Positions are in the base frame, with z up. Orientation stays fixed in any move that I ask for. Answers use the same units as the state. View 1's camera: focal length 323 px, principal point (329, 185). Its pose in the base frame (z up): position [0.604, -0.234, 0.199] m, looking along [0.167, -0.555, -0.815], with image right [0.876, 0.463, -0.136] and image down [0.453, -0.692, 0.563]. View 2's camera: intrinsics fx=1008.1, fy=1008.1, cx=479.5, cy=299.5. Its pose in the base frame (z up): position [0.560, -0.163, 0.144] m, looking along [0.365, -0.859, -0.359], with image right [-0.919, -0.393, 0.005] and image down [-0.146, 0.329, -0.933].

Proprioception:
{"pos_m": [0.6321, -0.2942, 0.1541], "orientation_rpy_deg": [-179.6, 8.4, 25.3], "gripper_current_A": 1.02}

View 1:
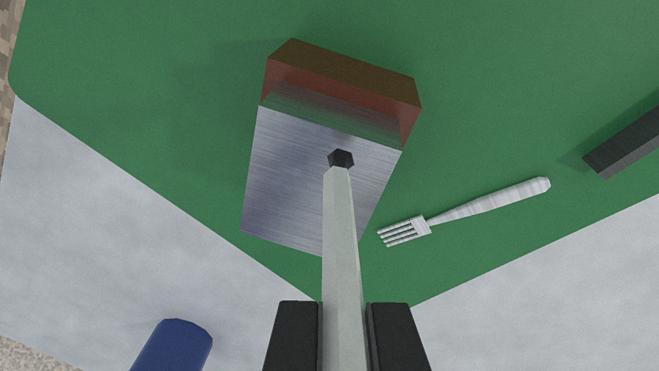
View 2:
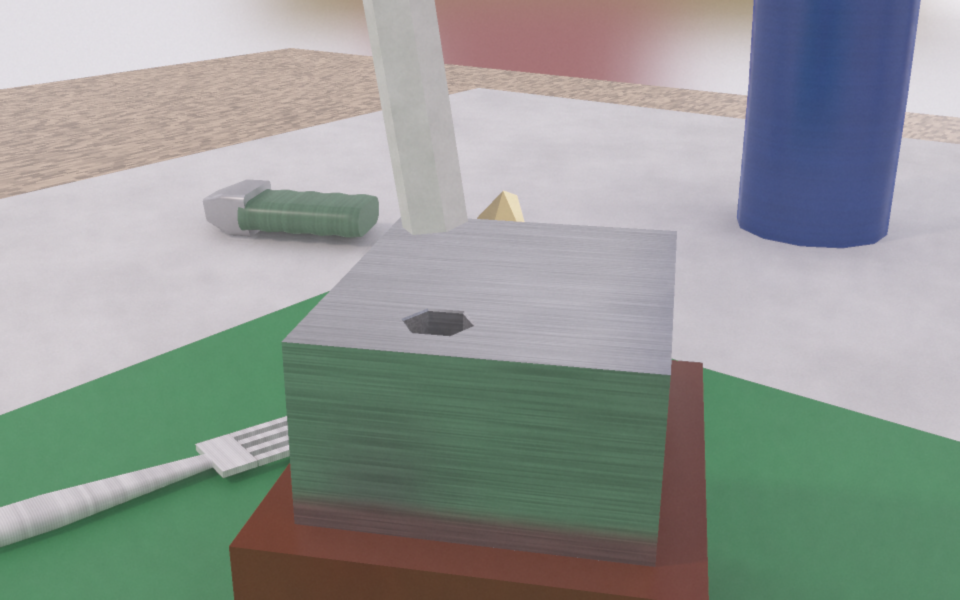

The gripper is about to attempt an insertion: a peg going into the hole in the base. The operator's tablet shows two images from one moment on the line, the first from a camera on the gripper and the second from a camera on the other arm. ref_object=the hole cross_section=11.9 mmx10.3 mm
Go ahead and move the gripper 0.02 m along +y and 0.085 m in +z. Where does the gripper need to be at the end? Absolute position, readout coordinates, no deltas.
[0.6321, -0.2742, 0.2391]
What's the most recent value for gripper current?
1.02 A
